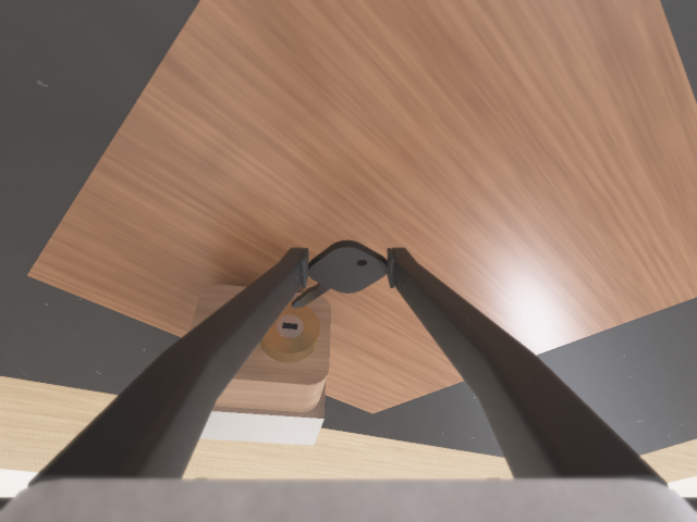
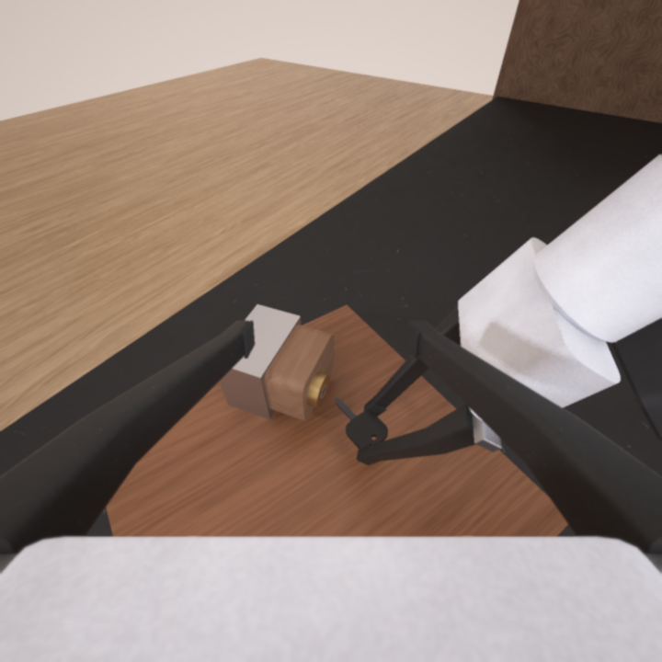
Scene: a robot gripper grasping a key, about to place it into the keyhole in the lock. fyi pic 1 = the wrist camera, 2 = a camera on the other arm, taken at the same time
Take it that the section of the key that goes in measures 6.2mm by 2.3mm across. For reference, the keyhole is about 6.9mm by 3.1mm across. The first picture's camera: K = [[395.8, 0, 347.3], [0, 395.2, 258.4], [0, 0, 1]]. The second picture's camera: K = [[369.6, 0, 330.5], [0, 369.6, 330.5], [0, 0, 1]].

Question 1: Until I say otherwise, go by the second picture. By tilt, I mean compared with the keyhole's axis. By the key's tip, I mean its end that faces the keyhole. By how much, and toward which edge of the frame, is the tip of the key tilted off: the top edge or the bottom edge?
25° toward the top edge
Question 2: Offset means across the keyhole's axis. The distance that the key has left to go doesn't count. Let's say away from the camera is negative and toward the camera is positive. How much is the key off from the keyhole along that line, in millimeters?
-3 mm
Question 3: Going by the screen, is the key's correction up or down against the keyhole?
The correction is up on the screen.
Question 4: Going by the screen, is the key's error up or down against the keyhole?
The error is down on the screen.
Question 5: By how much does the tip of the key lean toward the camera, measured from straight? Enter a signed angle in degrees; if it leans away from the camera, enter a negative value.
-20°
